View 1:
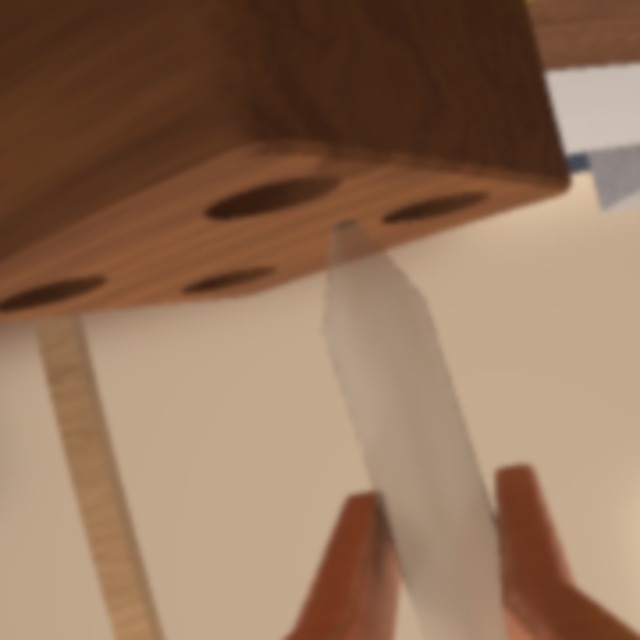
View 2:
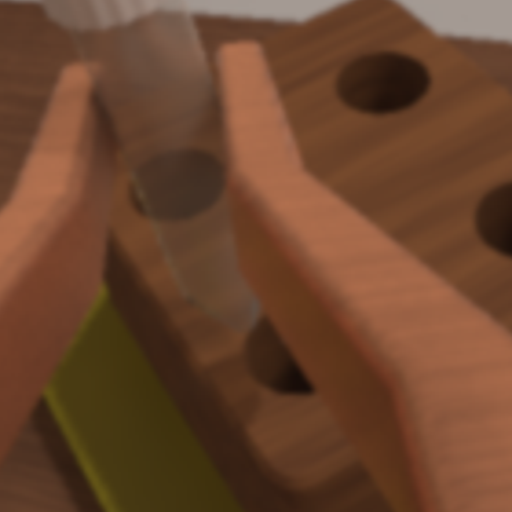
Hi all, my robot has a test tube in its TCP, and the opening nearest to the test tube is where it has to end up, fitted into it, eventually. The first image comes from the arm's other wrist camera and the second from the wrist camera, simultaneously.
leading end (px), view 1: (344, 224)
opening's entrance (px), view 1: (273, 198)
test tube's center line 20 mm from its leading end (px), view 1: (403, 407)
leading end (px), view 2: (243, 323)
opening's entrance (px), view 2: (301, 346)
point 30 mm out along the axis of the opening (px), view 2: (267, 176)
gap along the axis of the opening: 4 mm
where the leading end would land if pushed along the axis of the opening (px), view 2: (249, 344)
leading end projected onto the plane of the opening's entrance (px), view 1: (335, 184)
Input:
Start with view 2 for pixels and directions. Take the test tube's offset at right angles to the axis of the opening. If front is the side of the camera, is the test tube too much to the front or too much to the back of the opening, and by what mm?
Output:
Too much to the back, 2 mm.
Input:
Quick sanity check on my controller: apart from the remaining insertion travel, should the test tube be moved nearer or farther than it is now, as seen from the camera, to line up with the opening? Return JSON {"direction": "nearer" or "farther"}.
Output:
{"direction": "nearer"}
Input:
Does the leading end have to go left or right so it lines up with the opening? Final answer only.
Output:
right
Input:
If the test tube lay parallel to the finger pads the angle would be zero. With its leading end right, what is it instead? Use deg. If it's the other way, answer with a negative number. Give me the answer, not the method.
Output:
7.3
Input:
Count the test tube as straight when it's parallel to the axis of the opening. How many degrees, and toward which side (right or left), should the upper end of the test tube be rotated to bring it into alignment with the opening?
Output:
4.1° to the right
